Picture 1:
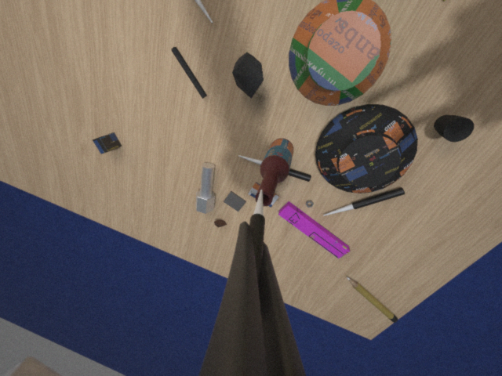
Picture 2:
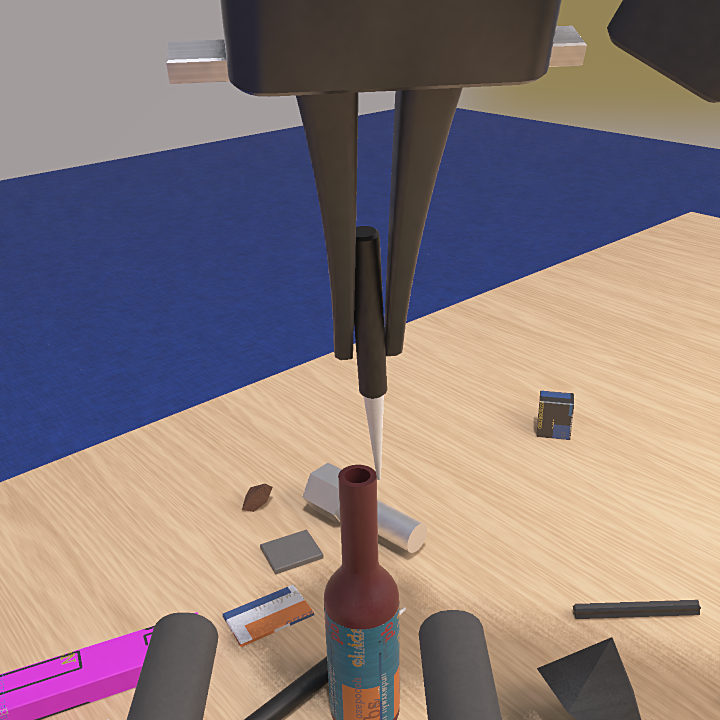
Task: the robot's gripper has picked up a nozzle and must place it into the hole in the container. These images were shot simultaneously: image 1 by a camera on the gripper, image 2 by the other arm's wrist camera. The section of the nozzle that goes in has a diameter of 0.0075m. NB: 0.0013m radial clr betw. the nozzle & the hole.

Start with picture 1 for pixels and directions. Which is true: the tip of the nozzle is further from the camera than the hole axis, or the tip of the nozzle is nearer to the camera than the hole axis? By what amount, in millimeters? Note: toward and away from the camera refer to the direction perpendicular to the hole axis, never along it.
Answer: 7.5 mm nearer
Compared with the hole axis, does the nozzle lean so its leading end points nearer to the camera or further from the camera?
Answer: Further
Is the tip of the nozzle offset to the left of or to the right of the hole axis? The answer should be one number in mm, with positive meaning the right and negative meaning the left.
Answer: -4.2
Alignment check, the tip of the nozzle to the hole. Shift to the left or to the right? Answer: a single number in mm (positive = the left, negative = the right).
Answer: -4.2
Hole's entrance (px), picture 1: (263, 199)
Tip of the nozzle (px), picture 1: (261, 190)
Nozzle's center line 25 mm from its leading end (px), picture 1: (259, 206)
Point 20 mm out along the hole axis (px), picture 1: (258, 212)
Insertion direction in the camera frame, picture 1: [0.24, -0.47, 0.85]
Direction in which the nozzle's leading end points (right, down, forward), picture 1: [0.10, -0.45, 0.89]
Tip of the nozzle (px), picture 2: (378, 478)
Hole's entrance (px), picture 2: (357, 475)
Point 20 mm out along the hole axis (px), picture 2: (356, 431)
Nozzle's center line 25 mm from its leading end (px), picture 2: (375, 428)
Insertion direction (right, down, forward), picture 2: [0.03, 0.89, 0.45]
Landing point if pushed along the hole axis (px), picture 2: (378, 479)
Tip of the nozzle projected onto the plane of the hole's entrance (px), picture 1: (261, 190)
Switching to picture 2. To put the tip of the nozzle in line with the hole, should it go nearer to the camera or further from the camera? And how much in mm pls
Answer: 2.8 mm further
